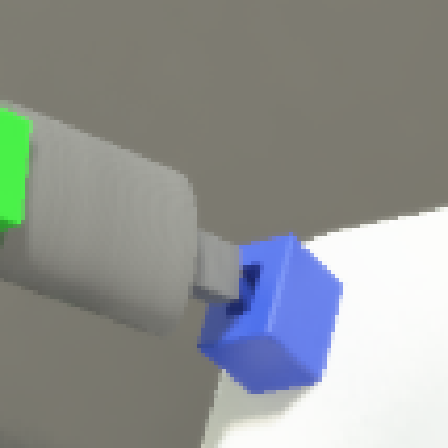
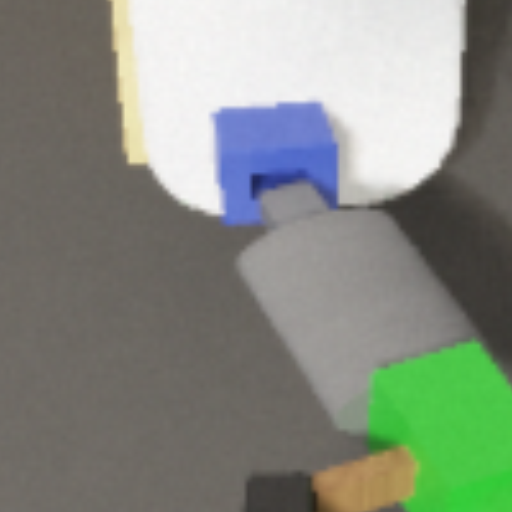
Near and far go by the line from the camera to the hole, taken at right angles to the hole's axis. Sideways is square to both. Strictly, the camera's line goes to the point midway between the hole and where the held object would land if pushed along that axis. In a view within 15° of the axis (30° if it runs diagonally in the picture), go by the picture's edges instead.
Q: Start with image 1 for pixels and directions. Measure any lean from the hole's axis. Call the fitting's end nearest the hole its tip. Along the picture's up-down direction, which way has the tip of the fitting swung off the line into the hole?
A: Upward
